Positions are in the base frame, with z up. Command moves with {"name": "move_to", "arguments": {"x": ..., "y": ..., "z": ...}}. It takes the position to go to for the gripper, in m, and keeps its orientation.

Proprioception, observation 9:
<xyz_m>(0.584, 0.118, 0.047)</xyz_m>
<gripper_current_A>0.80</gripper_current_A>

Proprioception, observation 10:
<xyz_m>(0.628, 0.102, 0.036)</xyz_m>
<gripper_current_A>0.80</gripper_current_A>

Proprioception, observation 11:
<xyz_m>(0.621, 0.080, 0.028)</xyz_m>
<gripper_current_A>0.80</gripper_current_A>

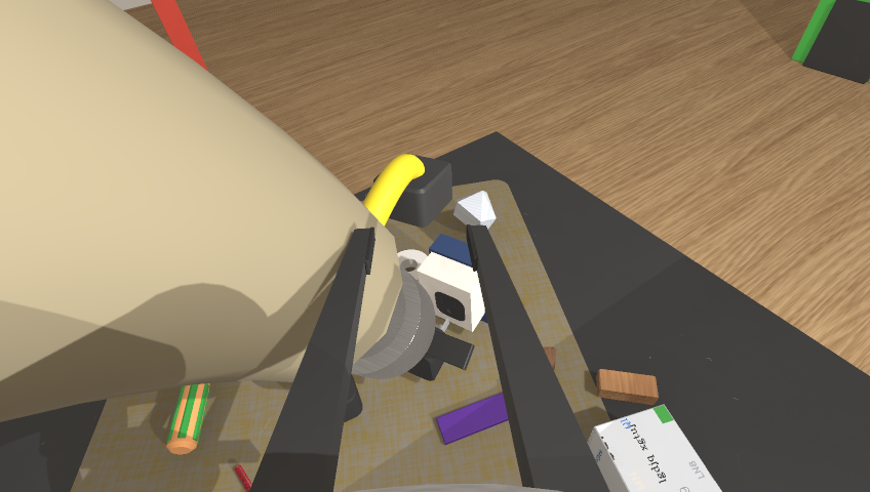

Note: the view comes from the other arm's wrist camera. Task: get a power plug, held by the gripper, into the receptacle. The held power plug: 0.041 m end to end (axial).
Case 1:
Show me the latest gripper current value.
0.80 A
